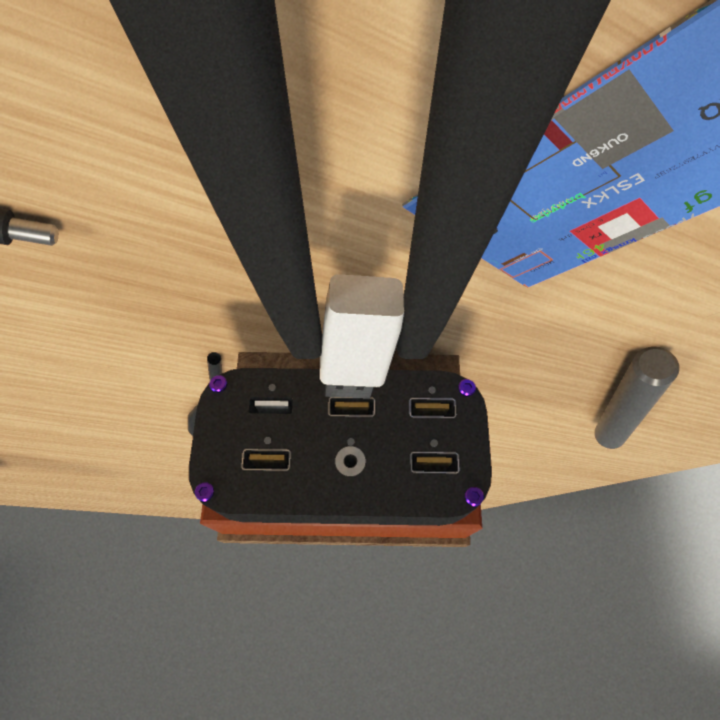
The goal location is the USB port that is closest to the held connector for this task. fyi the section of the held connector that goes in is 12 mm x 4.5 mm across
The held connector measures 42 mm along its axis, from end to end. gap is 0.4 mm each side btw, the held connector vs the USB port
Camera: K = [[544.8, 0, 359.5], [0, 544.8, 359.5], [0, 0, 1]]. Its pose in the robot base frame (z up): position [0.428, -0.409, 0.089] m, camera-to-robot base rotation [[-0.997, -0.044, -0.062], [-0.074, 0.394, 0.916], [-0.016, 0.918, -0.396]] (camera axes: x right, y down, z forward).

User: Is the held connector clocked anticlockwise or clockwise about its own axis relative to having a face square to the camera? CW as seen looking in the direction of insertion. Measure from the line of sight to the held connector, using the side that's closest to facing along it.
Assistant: anticlockwise
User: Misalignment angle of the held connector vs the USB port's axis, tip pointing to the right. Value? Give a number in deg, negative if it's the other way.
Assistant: -6.7
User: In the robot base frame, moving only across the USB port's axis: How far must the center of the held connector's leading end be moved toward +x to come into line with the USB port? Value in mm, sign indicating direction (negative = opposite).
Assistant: -1
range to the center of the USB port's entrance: 15.8 cm
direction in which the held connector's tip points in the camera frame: [-0.11, 0.50, 0.86]
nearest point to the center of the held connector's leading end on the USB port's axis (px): (351, 391)
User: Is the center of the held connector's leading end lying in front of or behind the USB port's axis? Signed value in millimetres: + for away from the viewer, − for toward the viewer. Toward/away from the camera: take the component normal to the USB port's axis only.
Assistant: 0
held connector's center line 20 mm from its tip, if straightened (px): (346, 360)
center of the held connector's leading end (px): (347, 390)
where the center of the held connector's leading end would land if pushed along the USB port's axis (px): (348, 405)
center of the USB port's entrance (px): (351, 406)
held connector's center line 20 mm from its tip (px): (355, 351)
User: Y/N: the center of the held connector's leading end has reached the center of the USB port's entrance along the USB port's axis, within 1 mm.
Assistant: no
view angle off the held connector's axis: 27.6°
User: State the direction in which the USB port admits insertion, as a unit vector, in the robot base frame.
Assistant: [-0.07, 1.00, 0.00]
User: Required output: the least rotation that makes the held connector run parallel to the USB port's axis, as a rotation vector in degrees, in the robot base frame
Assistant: [-7, -1, 6]
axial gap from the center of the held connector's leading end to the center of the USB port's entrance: 13 mm
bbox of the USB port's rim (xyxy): [329, 397, 373, 415]
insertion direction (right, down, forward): [0.00, 0.40, 0.92]
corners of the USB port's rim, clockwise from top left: (329, 397), (373, 398), (373, 415), (329, 414)
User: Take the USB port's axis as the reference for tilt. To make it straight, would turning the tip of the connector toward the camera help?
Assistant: No
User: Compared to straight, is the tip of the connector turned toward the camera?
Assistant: Yes
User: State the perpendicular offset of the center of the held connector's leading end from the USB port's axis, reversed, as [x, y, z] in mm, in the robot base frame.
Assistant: [-0.9, -0.1, 0.4]
